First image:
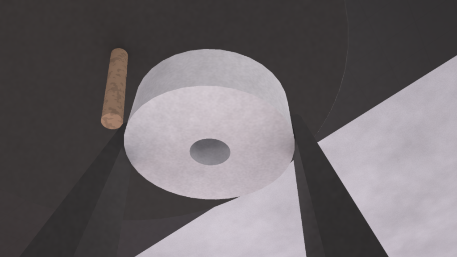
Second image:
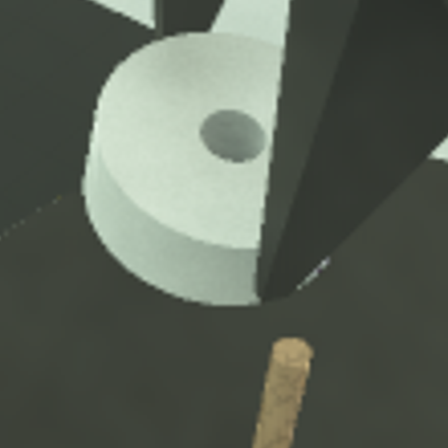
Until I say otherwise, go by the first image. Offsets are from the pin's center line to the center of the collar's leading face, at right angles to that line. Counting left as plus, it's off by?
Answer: -30 mm
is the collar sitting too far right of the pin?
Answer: yes
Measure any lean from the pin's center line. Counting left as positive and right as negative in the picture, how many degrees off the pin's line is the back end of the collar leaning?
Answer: 10°
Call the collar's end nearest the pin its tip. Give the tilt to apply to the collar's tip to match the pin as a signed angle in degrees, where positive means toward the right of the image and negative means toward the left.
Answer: -10°
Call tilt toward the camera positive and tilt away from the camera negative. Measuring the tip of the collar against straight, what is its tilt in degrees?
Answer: +4°
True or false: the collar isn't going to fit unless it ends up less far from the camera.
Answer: False
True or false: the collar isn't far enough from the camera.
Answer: True
